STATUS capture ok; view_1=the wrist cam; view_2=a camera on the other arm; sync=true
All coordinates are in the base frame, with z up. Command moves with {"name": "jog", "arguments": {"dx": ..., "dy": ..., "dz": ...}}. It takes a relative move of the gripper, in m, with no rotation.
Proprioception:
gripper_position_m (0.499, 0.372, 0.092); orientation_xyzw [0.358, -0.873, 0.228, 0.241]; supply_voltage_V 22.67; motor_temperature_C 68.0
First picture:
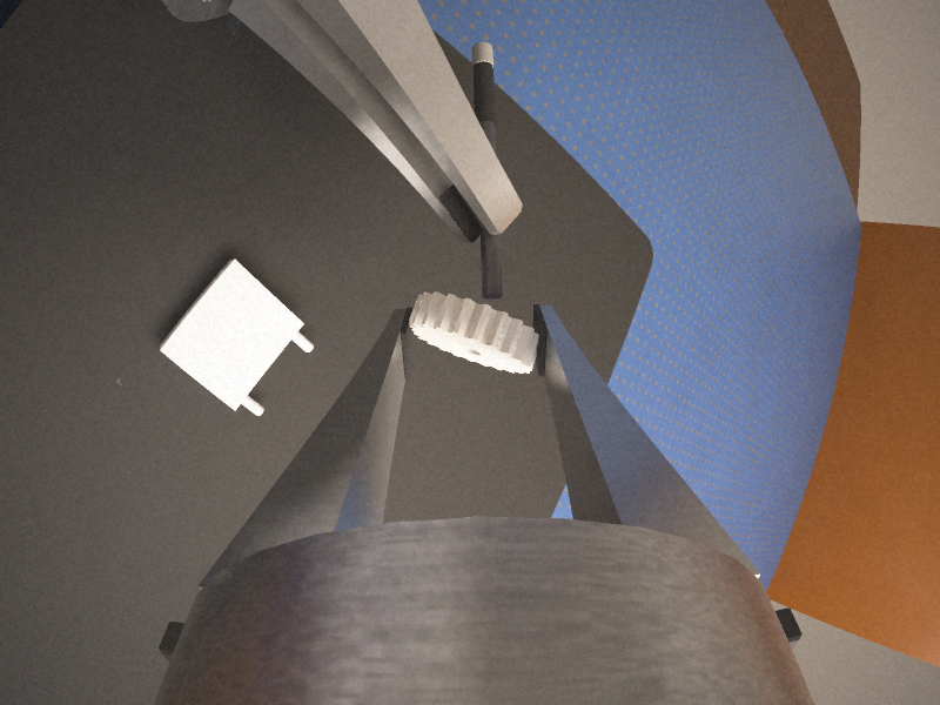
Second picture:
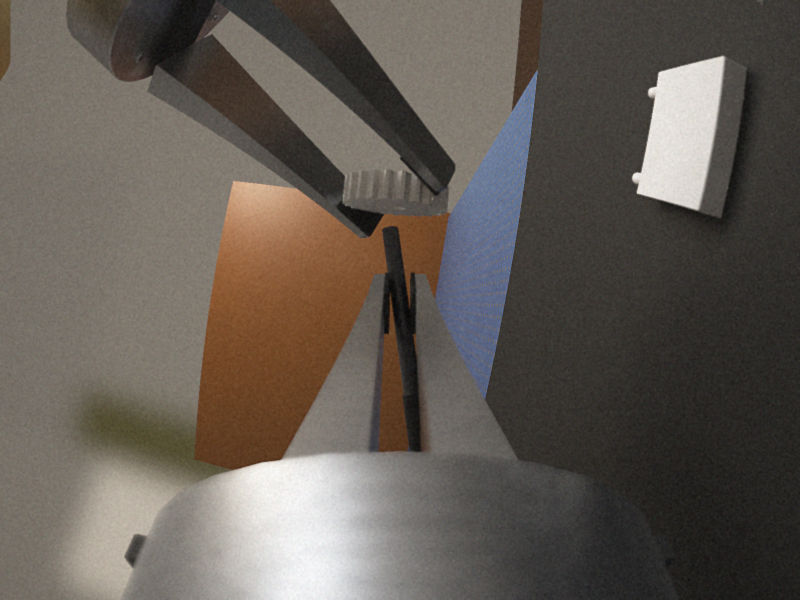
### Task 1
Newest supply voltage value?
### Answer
22.67 V
